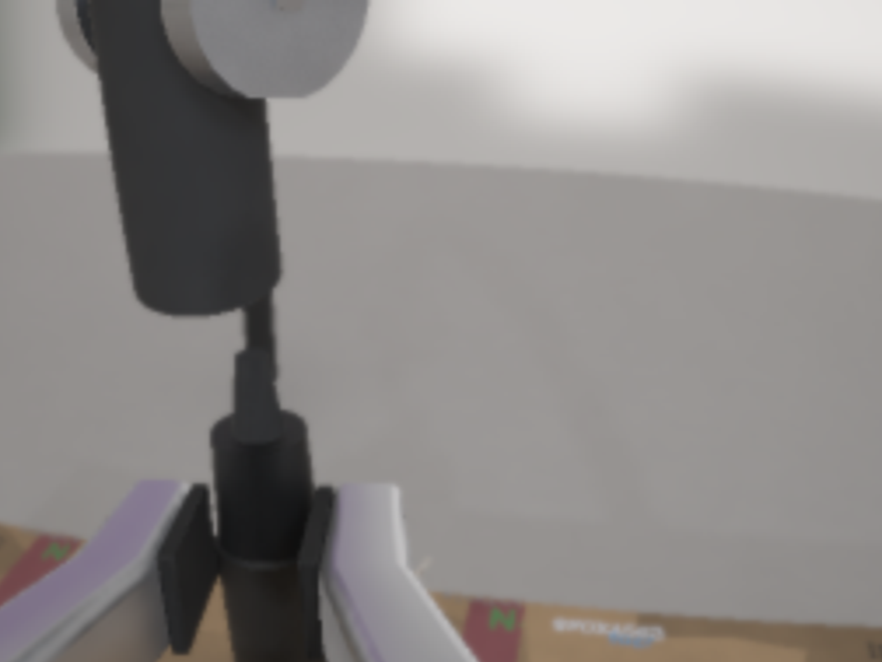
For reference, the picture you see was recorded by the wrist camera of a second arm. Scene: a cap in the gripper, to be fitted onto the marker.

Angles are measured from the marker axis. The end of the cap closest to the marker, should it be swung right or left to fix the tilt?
It should be swung left.

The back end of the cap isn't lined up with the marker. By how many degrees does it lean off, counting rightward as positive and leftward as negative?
-3°

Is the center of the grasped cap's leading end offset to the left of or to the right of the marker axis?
left

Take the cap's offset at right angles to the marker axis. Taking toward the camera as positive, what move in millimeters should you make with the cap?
-3.2 mm

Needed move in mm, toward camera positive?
-3.2 mm

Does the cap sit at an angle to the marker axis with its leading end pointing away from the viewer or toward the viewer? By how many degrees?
8 degrees away

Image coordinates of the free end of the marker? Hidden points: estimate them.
(251, 354)

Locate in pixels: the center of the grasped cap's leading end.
(208, 280)

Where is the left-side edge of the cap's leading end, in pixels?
(134, 290)

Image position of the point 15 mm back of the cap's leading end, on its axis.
(190, 151)

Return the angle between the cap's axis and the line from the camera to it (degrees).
63

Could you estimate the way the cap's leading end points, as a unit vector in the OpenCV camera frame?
[0.01, 0.84, 0.54]

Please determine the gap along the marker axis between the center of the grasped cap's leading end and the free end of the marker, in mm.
10.7

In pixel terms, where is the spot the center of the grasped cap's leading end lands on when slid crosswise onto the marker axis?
(244, 268)

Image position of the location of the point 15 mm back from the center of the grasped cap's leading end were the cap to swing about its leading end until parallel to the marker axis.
(197, 145)

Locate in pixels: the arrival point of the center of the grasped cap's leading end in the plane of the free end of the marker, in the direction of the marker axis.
(217, 369)
